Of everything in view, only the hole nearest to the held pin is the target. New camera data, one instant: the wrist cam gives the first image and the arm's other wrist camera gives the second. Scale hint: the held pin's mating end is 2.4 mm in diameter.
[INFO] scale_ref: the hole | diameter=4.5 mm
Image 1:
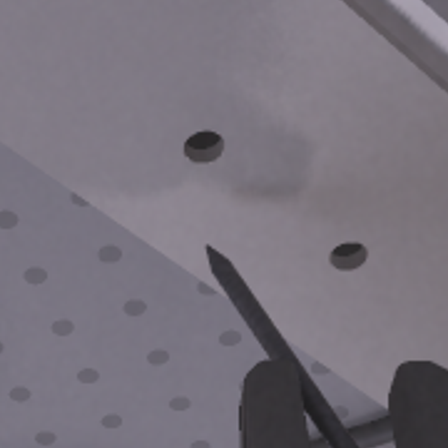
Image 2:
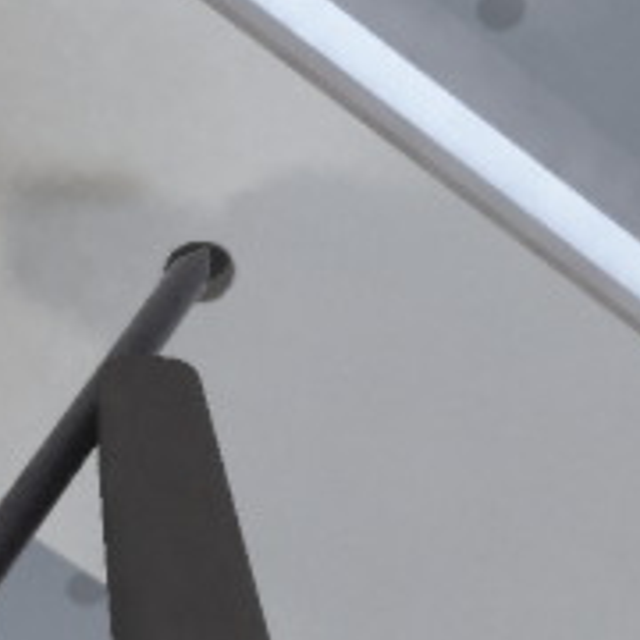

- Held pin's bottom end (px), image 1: [206, 245]
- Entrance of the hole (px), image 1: [204, 148]
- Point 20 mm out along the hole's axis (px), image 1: [219, 271]
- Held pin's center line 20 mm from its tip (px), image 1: [293, 372]
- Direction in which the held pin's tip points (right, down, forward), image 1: [-0.37, -0.73, 0.58]
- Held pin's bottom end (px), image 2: [207, 249]
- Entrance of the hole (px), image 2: [199, 273]
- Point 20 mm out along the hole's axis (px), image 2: [225, 445]
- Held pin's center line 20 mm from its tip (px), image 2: [93, 410]
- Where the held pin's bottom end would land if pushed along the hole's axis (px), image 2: [196, 181]
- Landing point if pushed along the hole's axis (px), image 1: [200, 193]
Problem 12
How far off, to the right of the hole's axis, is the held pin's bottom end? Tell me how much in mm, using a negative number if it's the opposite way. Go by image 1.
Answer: -1
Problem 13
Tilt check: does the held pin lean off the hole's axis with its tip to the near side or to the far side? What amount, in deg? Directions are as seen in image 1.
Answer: 7 deg to the near side
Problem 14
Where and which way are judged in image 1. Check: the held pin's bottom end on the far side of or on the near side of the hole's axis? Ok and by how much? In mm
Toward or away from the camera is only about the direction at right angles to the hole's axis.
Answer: 6 mm to the far side
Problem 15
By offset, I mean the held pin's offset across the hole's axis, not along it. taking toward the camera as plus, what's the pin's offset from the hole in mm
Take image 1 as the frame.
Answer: -6 mm
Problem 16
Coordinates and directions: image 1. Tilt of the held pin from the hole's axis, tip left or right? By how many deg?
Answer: 21 deg left
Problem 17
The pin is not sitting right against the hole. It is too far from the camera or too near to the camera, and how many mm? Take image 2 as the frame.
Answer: Too near to the camera, by 6 mm.
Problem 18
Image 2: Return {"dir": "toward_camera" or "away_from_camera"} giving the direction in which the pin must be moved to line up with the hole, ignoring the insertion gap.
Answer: {"dir": "away_from_camera"}
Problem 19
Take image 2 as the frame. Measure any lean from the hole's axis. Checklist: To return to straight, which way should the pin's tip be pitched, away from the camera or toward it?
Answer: The tip should be pitched 6° toward the camera.
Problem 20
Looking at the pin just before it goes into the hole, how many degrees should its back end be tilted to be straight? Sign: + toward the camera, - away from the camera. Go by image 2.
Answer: -6°
